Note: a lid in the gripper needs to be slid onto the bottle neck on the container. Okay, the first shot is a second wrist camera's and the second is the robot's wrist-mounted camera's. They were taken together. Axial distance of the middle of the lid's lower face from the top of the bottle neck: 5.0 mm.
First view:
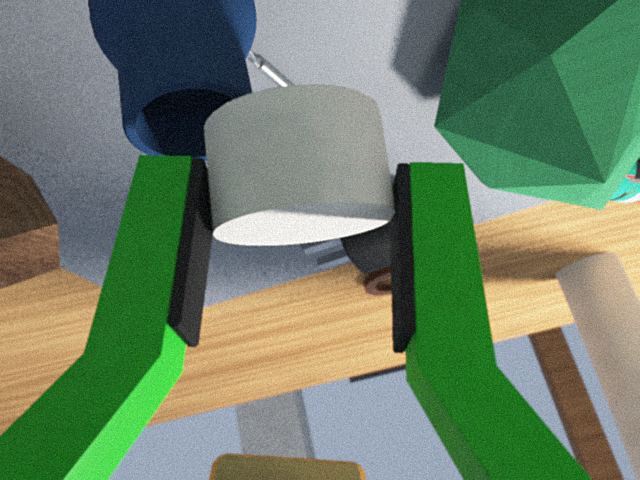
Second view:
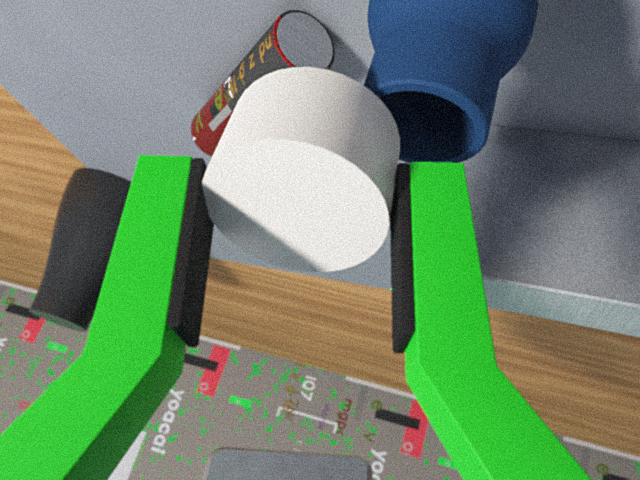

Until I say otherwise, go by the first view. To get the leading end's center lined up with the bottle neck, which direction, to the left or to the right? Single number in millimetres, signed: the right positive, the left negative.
-15.6

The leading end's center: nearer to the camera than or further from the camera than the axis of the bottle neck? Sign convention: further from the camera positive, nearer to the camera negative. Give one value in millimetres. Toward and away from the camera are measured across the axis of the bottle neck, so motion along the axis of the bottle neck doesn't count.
-2.7

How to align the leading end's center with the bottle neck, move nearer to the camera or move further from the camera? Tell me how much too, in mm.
further, 2.7 mm

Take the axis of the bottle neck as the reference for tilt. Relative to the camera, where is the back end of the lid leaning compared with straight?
Away from the camera

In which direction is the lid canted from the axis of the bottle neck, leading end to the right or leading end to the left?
right
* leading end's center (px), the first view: (293,123)
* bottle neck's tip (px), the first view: (192,126)
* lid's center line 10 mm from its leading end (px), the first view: (300,186)
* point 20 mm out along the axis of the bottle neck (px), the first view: (209,236)
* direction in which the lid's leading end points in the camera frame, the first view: [-0.12, -0.98, 0.17]
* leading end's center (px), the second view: (315,140)
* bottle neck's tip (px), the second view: (419,128)
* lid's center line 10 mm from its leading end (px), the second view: (303,183)
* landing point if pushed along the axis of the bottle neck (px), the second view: (324,115)
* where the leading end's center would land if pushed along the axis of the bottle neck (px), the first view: (287,98)

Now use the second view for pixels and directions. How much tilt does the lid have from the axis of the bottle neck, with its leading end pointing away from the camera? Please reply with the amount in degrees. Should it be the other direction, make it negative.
16
